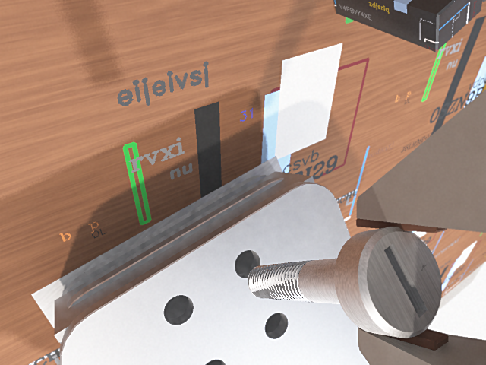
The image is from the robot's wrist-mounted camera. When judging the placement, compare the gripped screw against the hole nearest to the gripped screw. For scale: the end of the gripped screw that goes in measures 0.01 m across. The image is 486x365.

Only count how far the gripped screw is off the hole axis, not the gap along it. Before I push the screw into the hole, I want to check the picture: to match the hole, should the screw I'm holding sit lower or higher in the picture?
lower

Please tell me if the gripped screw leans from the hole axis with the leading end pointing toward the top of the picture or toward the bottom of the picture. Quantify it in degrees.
Down, 18°

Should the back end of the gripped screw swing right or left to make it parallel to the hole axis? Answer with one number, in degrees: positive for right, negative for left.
1

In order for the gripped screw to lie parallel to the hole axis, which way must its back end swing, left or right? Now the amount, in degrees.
Right, 1°

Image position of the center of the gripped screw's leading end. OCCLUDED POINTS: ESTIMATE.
(261, 281)

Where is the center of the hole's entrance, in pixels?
(247, 264)

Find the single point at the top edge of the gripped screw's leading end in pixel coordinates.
(259, 265)

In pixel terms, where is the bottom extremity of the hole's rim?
(247, 278)

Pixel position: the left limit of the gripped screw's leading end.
(247, 283)

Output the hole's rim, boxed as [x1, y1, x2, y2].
[234, 250, 260, 278]

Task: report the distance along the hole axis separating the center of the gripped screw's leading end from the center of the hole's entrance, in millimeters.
22.4 mm

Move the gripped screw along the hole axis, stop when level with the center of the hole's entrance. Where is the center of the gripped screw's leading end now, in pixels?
(232, 261)
